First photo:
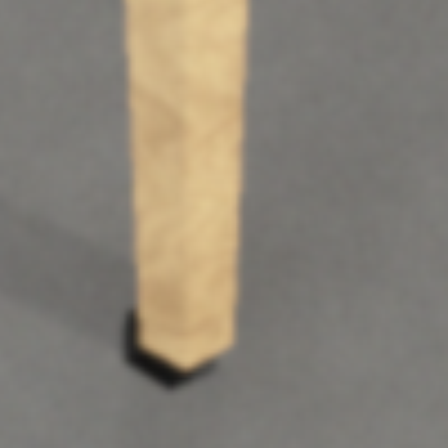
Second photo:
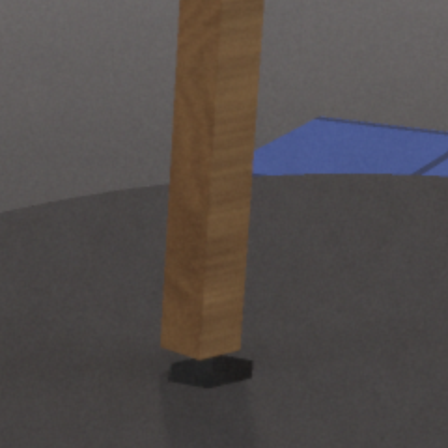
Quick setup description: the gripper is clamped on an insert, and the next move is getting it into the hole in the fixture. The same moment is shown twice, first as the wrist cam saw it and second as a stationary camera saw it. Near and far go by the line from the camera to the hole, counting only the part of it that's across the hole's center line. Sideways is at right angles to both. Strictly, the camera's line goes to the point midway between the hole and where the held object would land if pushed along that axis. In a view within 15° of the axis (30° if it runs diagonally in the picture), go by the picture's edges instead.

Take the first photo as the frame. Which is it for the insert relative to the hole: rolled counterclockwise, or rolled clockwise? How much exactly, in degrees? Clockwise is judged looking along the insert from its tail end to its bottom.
1° counterclockwise
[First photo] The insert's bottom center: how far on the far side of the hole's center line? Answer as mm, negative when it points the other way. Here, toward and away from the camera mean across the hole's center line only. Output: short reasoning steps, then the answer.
The first photo: bottom at [186, 320], hole at [170, 341]
The second photo: bottom at [201, 337], hole at [210, 370]
Let g be the gap along the axis, d the offset away from the first photo's camera, and s the offset to the right in the first photo
s ≈ 0.5 mm
In the first photo it looks 1.9 mm out along the axis: 0.42 g + 0.91 d = 1.9
In the second photo it looks 2.9 mm out along the axis: 0.93 g - 0.05 d + 0.36 s = 2.9
Solving: g = 3.0 mm, d = 0.7 mm
So: 0.7
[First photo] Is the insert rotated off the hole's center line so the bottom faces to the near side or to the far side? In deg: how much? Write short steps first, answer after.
Bottom at [186, 320]
30 mm back along its center line: [186, 134]
If it were straight, that would be at [264, 137]
The difference has a component of 24.8 px to the near side
At about 13.52 px/mm, that's 24.8 / 13.52 = 1.8 mm
Its tail end leans asin(1.8 / 30) = 3° that way, so its bottom points to the far side
So: 3° to the far side
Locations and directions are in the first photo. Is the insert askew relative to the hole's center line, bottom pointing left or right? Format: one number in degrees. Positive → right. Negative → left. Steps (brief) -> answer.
Bottom at [186, 320]
30 mm back along its center line: [186, 134]
If it were straight, that would be at [264, 137]
The difference has a component of 72.3 px left
At about 15.46 px/mm, that's 72.3 / 15.46 = 4.7 mm
Its tail end leans asin(4.7 / 30) = 9° that way, so its bottom points right
So: 9
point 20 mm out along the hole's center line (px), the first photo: [217, 229]
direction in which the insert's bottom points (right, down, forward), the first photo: [0.00, 0.37, 0.93]
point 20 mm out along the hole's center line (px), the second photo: [204, 152]
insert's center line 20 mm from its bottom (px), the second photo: [214, 129]
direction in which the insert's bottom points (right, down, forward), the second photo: [-0.12, 0.93, 0.35]
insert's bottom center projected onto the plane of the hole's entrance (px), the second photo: [202, 369]
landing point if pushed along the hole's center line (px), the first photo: [180, 335]
